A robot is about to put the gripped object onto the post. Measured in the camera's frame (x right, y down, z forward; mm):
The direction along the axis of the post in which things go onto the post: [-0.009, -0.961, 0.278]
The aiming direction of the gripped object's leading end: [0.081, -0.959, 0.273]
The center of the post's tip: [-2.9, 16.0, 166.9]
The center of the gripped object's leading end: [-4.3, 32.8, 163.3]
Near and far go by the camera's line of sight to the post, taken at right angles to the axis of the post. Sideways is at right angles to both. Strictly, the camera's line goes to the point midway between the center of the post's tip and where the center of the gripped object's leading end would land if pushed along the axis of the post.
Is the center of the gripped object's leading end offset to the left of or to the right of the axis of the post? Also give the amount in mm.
1.5 mm left
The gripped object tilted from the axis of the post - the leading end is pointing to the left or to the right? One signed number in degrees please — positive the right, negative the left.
5
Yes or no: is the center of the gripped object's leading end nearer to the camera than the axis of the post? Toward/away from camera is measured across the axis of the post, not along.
No
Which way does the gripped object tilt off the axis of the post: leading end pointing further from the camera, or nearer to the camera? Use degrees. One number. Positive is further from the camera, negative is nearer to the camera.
0
